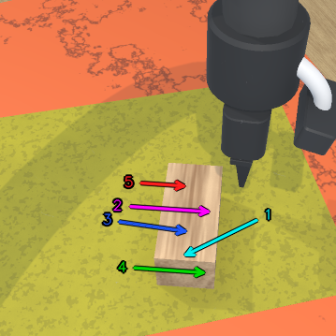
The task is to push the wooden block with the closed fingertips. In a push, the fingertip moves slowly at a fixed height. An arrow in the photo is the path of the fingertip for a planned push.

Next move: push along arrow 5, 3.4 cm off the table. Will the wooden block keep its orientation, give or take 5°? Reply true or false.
false

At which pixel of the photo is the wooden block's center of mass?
(190, 224)

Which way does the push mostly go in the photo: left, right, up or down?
right
